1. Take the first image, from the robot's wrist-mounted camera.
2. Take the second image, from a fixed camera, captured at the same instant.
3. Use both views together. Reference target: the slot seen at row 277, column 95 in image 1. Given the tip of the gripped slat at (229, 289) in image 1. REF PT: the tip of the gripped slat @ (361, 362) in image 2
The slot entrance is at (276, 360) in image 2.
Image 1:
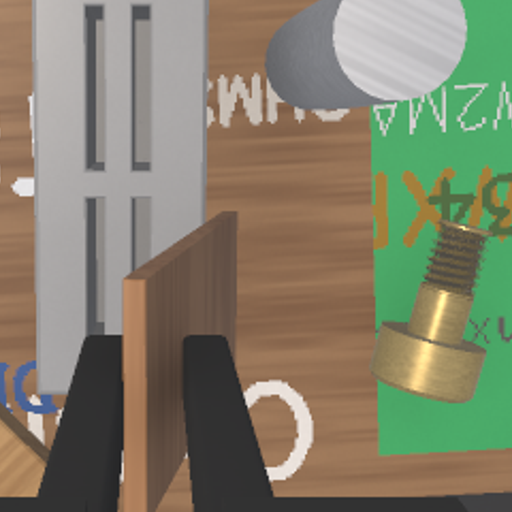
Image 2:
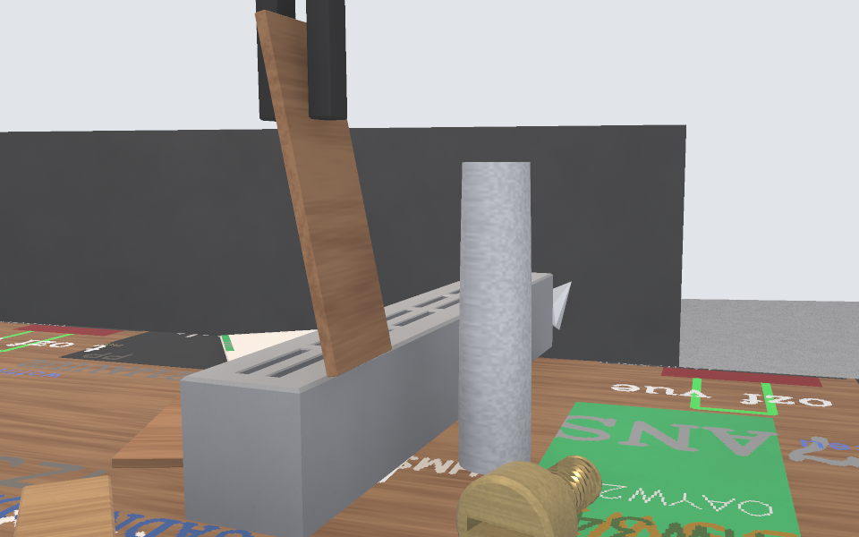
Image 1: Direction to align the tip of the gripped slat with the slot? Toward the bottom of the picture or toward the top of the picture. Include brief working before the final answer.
Tip at (229, 289), slot at (95, 277)
Gap along the axis ≈ 1.9 mm
Pushed straight in, it lands at (228, 287)
Its miss has a component of 10.1 px toward the bottom of the picture
Scale that way ≈ 5.16 px/mm
Offset = 10.1 / 5.16 = 2.0 mm
Answer: up
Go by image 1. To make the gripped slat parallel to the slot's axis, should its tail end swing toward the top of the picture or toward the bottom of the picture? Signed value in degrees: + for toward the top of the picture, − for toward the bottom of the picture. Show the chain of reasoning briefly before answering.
Tip at (229, 289)
50 mm back along its center line: (183, 344)
If it were straight, that would be at (252, 343)
The difference has a component of 2.3 px toward the bottom of the picture
At about 6.75 px/mm, that's 2.3 / 6.75 = 0.3 mm
Its tail end leans asin(0.3 / 50) = 0° that way
Answer: 0
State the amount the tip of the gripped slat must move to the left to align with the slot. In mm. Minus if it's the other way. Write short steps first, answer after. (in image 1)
Tip at (229, 289), slot at (95, 277)
Gap along the axis ≈ 1.9 mm
Pushed straight in, it lands at (228, 287)
Its miss has a component of 132.8 px to the right
Scale that way ≈ 5.22 px/mm
Offset = 132.8 / 5.22 = 25.4 mm
Answer: 25.4
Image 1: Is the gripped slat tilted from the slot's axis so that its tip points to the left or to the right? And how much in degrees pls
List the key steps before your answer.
Tip at (229, 289)
50 mm back along its center line: (183, 344)
If it were straight, that would be at (252, 343)
The difference has a component of 68.2 px to the left
At about 6.89 px/mm, that's 68.2 / 6.89 = 9.9 mm
Its tail end leans asin(9.9 / 50) = 11° that way, so its tip points to the right
Answer: 11° right
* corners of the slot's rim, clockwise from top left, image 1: (86, 198), (104, 198), (104, 354), (87, 354)
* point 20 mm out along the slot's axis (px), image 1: (89, 294)
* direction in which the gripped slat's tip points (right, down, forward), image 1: [0.20, -0.17, 0.96]
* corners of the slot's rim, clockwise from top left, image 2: (236, 372), (301, 348), (311, 349), (247, 373)
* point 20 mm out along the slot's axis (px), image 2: (274, 282)
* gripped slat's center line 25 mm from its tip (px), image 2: (341, 261)
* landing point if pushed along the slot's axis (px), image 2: (362, 370)
